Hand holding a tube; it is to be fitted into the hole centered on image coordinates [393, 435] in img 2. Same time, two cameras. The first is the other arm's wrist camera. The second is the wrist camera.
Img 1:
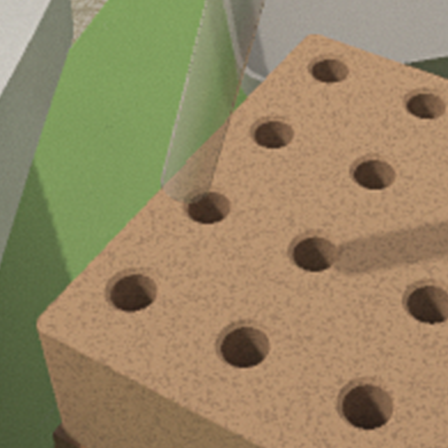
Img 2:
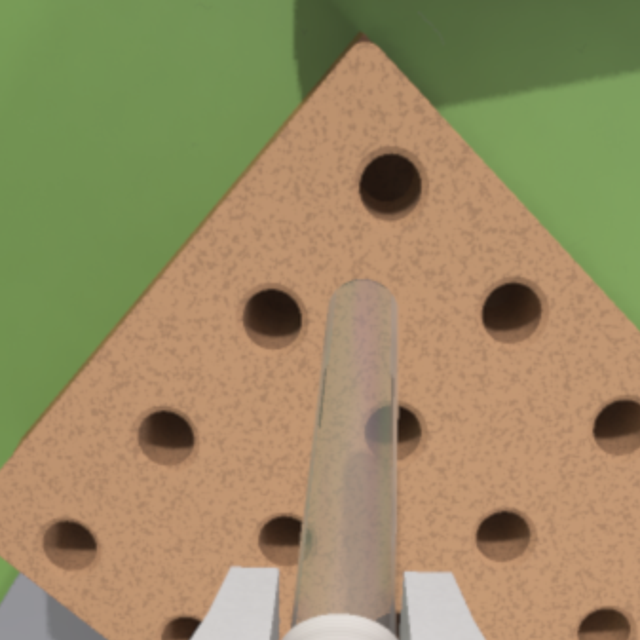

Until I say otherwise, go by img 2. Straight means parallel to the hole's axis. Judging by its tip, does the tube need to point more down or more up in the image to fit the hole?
down

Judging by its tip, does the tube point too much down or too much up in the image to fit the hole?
up

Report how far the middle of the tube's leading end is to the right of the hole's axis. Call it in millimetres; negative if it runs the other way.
-7.2

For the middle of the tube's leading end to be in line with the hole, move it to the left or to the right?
right

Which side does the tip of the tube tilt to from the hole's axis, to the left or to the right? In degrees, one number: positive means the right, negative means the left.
1.5

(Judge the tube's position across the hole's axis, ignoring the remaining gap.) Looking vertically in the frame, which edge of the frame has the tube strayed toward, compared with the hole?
The top edge

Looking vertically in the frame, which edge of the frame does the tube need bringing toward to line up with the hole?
The bottom edge
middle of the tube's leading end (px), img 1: (184, 186)
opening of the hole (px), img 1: (315, 250)
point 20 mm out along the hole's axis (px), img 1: (314, 204)
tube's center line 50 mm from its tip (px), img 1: (225, 39)
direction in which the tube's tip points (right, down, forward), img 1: [-0.27, 0.78, 0.57]
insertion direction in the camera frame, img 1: [-0.01, 0.78, 0.62]
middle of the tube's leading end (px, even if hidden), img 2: (362, 310)
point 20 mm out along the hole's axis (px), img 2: (395, 461)
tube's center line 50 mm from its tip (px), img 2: (353, 460)
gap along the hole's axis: 43.8 mm
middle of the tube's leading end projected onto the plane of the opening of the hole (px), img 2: (363, 274)
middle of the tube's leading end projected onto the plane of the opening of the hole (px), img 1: (197, 293)

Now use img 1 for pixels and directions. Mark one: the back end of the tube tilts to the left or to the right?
right

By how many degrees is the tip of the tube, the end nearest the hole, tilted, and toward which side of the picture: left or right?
15.4° to the left
